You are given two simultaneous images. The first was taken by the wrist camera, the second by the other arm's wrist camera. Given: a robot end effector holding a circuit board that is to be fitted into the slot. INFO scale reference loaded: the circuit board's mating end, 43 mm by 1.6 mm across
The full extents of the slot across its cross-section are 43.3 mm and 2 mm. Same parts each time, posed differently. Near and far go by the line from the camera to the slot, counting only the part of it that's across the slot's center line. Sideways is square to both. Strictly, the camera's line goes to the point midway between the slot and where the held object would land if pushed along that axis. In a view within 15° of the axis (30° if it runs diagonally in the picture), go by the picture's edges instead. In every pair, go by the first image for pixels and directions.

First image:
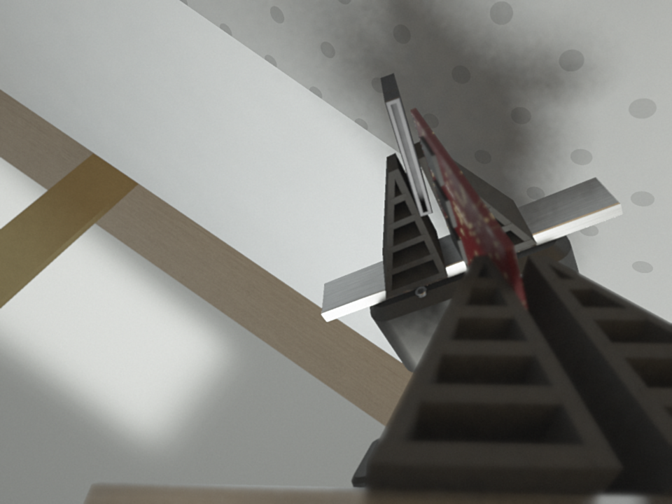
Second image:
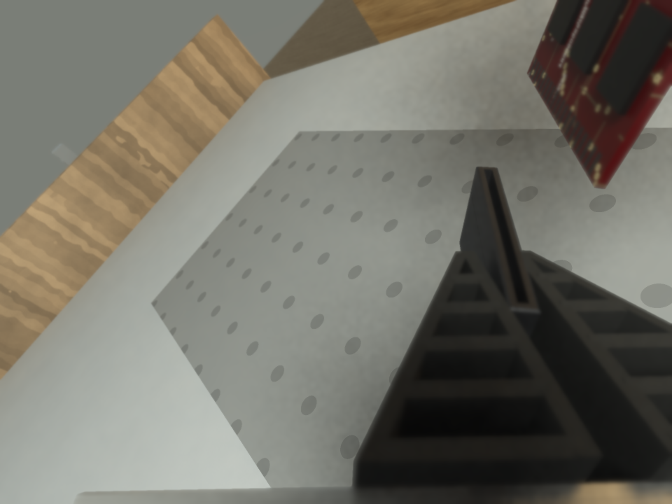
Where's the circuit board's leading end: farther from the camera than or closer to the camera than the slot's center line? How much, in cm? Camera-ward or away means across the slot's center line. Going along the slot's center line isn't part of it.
Closer, 0.52 cm
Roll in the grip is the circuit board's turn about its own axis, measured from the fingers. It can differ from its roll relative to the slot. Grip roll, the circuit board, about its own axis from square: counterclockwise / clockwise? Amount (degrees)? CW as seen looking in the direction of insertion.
Counterclockwise, 22.5°
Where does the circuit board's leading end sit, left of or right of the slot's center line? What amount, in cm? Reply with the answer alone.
Right, 0.58 cm
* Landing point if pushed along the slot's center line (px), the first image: (424, 143)
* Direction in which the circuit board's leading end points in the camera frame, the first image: [-0.11, -0.60, 0.79]

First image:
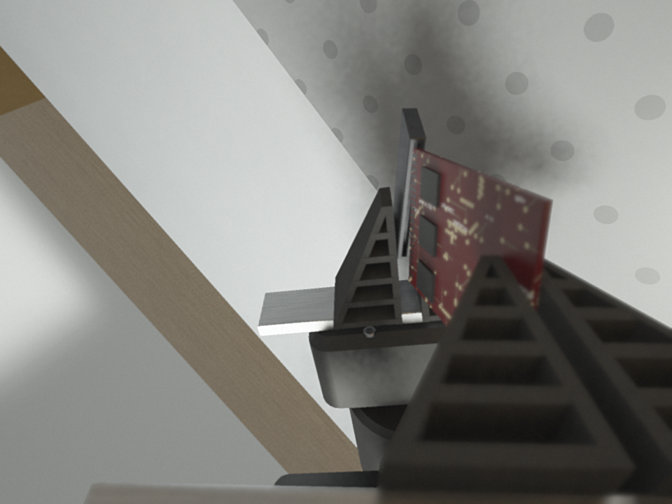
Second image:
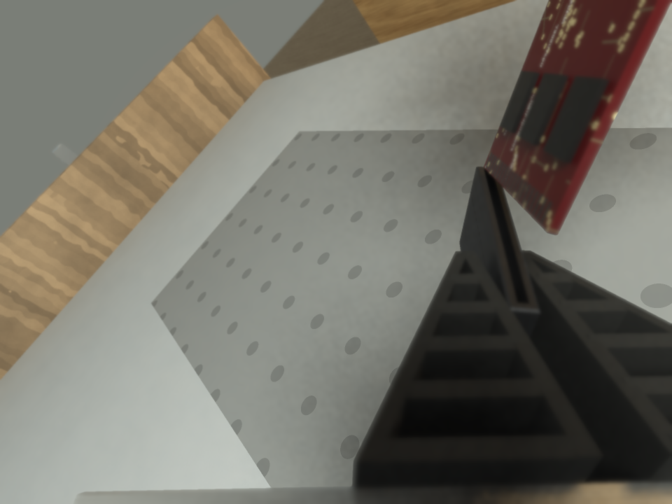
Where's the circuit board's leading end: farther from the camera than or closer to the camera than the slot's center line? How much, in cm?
0.00 cm
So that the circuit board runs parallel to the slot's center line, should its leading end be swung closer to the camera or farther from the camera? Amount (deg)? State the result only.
Closer, 14.0°
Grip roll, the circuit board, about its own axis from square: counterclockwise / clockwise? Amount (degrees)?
Counterclockwise, 1.9°
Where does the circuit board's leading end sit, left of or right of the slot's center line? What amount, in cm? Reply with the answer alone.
Right, 0.01 cm
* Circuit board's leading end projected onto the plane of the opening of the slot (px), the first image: (410, 205)
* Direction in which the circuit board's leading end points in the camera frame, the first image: [-0.19, -0.35, 0.92]

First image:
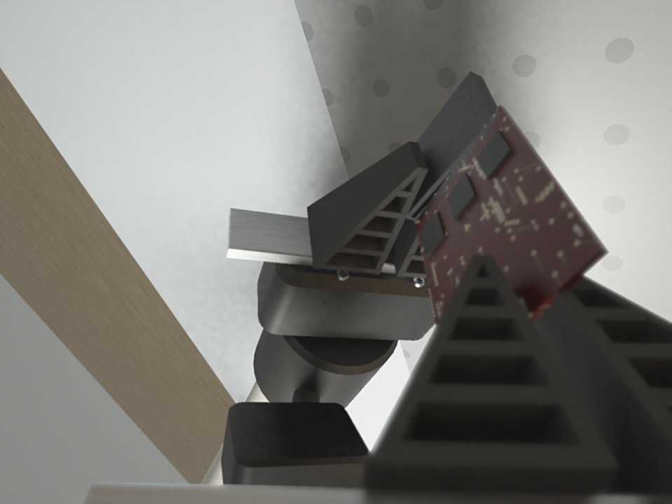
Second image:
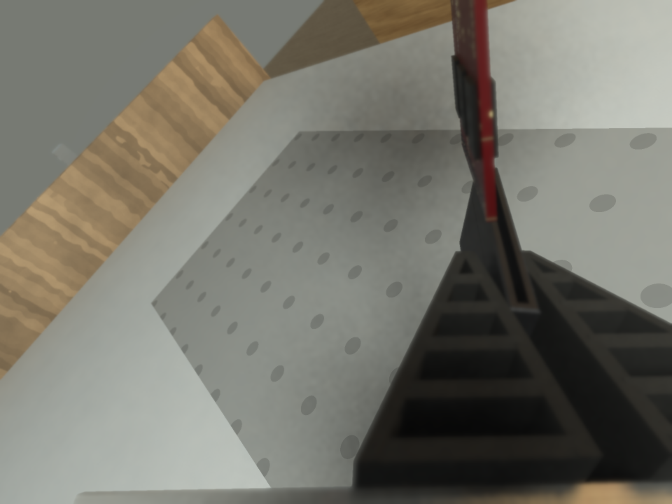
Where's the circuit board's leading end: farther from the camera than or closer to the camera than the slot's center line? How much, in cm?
Closer, 0.90 cm
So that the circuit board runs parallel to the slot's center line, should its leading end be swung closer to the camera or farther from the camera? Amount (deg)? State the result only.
Closer, 16.9°
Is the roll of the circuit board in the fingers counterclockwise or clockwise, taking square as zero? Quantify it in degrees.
Clockwise, 25.9°
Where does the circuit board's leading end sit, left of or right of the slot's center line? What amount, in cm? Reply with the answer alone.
Right, 0.23 cm
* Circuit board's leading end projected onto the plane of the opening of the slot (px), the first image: (450, 154)
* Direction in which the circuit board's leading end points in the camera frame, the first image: [0.02, -0.62, 0.78]

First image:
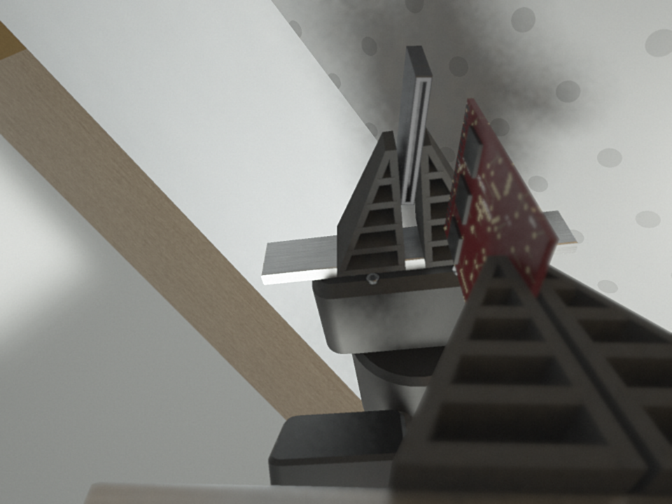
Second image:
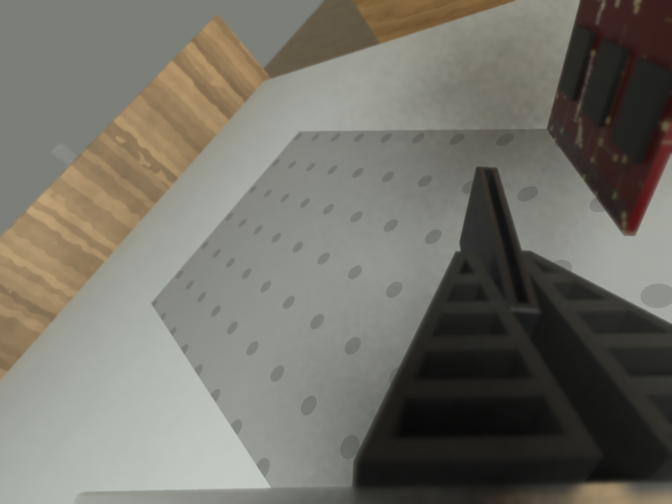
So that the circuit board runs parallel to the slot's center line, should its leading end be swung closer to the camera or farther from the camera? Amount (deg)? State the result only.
Closer, 5.6°
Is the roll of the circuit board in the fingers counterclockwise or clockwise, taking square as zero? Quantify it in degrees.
0.0°
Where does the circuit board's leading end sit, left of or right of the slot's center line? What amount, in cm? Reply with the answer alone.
Right, 1.04 cm
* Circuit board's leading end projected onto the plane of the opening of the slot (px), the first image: (449, 147)
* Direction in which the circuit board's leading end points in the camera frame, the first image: [0.02, -0.62, 0.78]

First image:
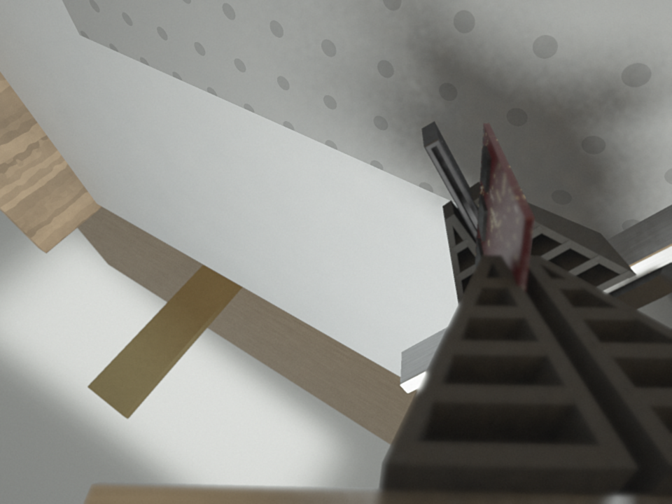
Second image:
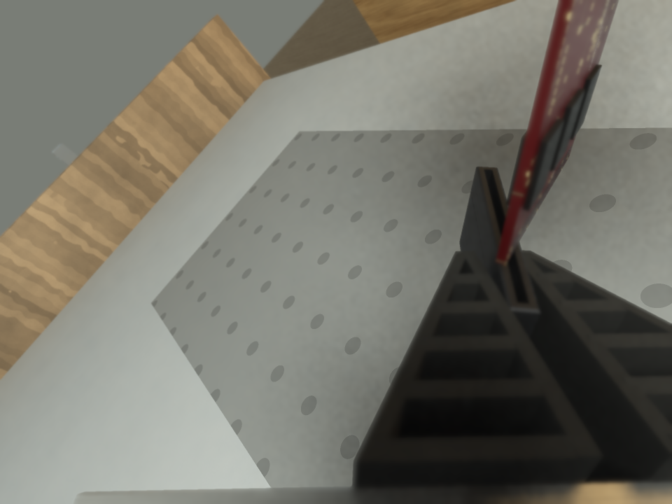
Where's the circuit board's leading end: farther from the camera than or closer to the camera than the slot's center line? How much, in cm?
Closer, 0.33 cm
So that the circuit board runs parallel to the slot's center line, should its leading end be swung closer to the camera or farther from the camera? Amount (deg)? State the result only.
Farther, 0.1°
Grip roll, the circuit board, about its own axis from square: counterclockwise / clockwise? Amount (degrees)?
Counterclockwise, 5.6°
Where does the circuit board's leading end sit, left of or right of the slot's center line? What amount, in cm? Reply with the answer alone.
Right, 0.58 cm
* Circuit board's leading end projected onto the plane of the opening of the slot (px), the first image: (479, 189)
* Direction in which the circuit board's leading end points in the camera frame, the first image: [0.17, -0.49, 0.86]

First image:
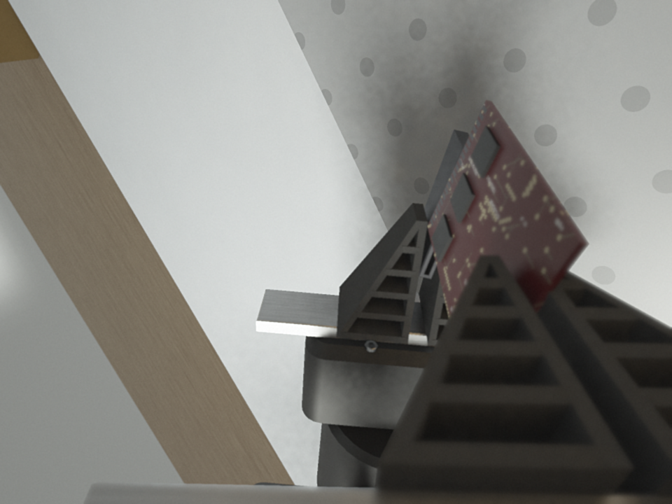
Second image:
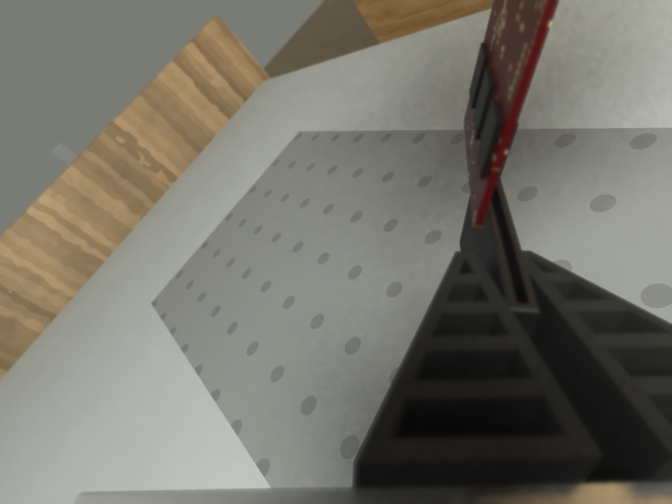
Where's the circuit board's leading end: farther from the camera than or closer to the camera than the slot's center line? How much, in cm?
Closer, 1.81 cm
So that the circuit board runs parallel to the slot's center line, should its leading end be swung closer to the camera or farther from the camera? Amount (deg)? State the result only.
Farther, 4.5°
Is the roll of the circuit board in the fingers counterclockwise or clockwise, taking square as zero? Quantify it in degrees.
Clockwise, 14.2°
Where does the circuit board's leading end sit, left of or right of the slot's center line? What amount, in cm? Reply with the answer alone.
Right, 0.78 cm
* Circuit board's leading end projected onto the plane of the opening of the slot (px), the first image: (455, 167)
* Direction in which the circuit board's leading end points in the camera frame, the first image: [0.02, -0.62, 0.78]
